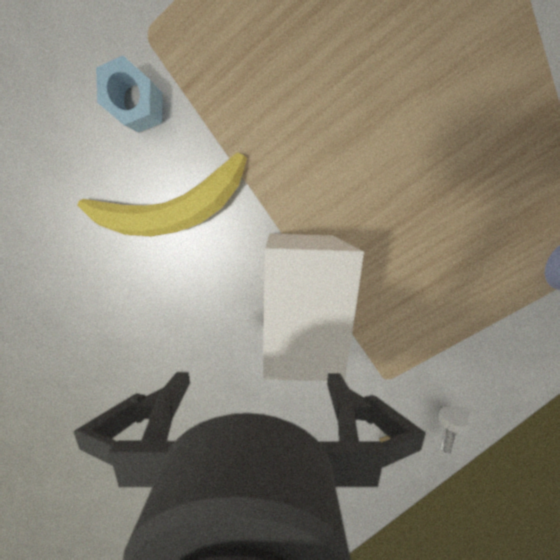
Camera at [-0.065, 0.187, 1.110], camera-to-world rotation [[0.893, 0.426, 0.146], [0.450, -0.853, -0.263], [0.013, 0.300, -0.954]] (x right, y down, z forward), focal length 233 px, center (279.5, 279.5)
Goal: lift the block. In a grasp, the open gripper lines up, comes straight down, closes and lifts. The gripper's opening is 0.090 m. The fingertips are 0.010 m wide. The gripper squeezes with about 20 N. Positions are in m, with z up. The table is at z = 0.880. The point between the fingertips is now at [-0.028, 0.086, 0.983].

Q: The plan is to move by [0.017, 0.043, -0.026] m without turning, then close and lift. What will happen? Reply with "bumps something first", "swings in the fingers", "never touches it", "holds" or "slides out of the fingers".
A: holds

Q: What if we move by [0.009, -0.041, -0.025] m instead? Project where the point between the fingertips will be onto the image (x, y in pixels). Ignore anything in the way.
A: [250, 397]

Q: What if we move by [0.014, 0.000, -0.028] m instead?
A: [277, 359]

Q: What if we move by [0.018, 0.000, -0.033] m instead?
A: [281, 357]

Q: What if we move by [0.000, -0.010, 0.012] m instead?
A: [250, 404]
